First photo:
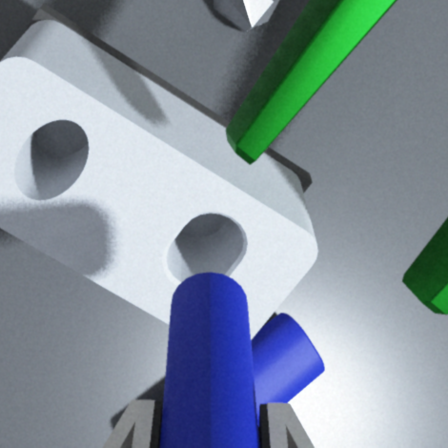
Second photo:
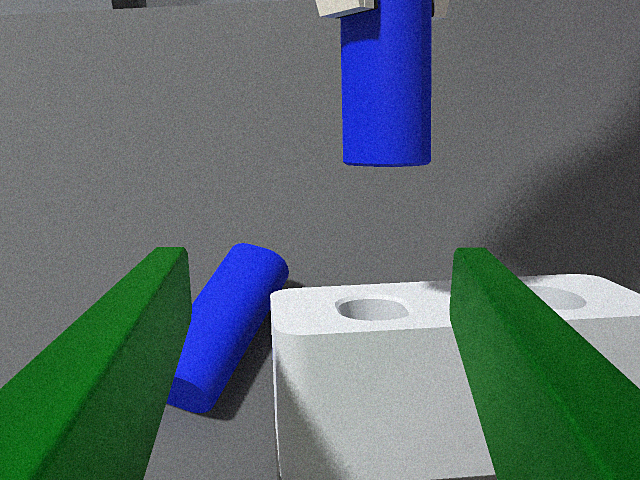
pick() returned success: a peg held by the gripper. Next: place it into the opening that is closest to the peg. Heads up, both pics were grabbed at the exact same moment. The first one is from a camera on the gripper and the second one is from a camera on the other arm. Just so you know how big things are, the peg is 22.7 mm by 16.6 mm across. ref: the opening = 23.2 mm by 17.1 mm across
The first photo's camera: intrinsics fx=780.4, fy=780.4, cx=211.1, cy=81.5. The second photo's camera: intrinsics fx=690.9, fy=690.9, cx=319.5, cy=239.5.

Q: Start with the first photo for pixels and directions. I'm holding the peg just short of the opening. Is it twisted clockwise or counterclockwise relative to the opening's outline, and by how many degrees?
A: Counterclockwise, 34 degrees.
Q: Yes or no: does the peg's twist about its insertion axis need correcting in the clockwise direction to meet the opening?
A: Yes
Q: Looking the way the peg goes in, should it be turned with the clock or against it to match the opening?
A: With it
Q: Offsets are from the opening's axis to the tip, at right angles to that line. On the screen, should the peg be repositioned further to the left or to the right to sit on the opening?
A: It should be repositioned further to the left.
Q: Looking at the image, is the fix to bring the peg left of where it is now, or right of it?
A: The fix is to bring it left.
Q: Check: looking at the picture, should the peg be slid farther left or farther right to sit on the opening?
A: Farther left
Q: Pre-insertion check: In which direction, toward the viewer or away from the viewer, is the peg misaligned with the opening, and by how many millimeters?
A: Toward the viewer, 6.2 mm
